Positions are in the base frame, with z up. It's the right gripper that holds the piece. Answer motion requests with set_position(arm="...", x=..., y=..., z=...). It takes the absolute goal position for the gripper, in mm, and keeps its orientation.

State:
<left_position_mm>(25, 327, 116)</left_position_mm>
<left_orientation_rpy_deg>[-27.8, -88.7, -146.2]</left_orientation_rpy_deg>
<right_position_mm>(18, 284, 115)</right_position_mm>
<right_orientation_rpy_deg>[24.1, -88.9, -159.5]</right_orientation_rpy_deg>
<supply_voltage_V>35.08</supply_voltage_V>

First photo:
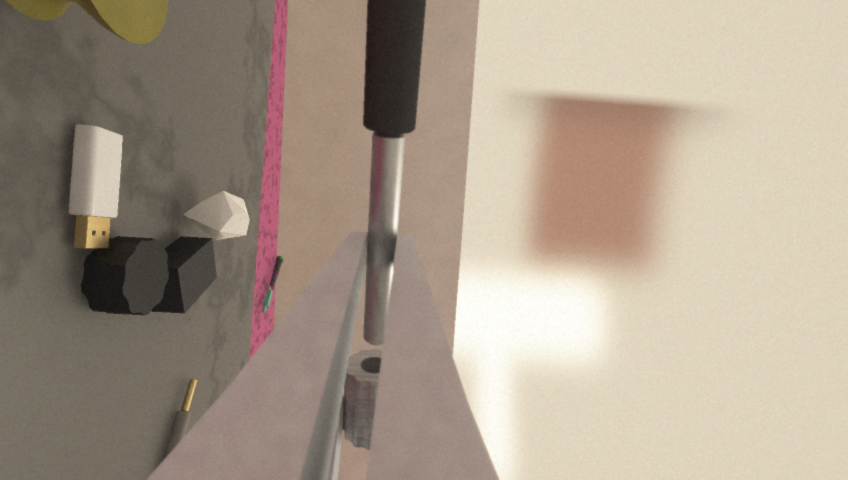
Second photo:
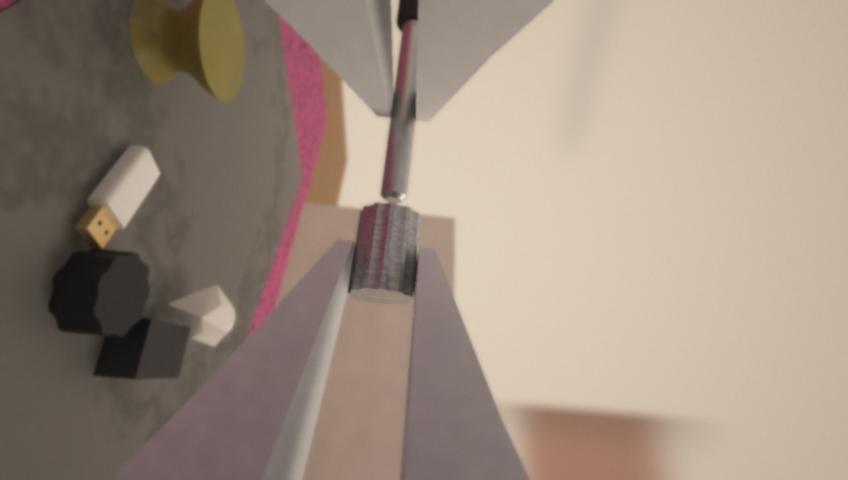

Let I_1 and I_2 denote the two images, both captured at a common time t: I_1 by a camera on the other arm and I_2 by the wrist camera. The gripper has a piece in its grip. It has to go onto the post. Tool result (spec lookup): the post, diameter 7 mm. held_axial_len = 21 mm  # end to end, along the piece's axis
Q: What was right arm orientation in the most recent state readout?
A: [24.1, -88.9, -159.5]
